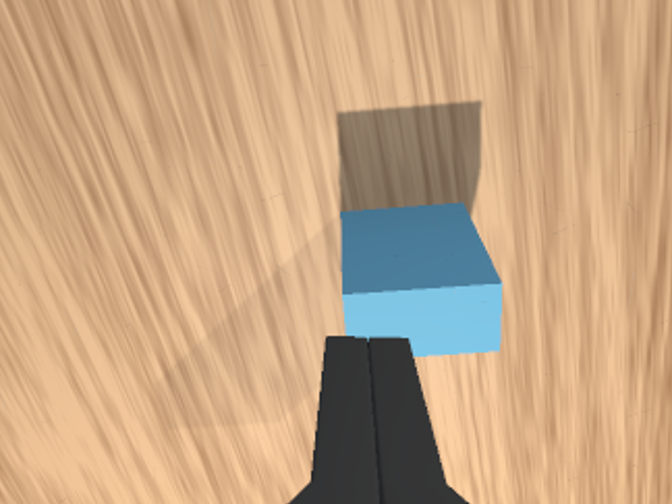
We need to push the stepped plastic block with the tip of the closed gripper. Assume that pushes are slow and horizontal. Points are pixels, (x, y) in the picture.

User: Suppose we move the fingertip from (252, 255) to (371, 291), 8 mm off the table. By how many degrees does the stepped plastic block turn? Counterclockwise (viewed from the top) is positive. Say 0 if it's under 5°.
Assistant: 24
